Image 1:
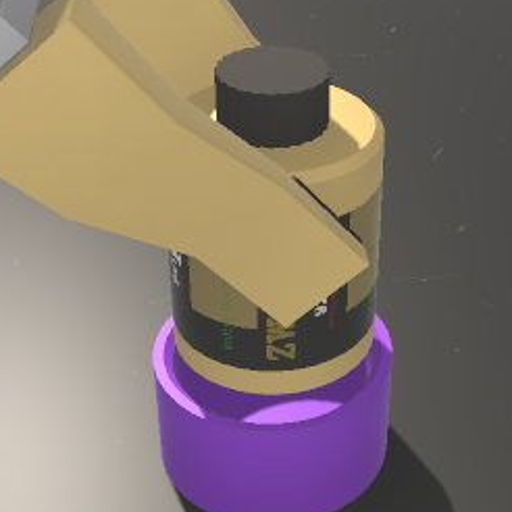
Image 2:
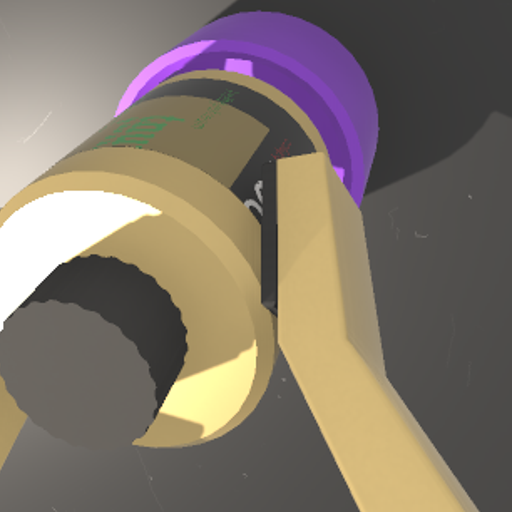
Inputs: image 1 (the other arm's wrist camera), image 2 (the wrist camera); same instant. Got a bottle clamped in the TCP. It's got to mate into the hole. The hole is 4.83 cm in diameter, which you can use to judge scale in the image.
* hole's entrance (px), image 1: (273, 347)
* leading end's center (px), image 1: (275, 333)
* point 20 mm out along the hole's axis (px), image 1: (272, 280)
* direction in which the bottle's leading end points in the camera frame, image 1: [-0.04, 0.84, 0.54]
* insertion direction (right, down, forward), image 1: [-0.04, 0.84, 0.54]
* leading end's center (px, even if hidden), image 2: (222, 174)
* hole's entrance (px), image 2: (229, 168)
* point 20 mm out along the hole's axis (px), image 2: (201, 207)
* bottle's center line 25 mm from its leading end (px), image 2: (184, 227)
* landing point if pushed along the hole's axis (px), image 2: (228, 167)
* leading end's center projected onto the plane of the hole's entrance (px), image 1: (275, 346)
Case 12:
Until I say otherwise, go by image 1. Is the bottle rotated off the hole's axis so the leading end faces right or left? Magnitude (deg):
0.1° left
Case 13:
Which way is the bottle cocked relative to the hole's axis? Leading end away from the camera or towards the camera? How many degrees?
0.1° towards
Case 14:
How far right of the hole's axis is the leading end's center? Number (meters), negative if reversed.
0.0003
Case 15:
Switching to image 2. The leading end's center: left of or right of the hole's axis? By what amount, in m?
0.0003 m left
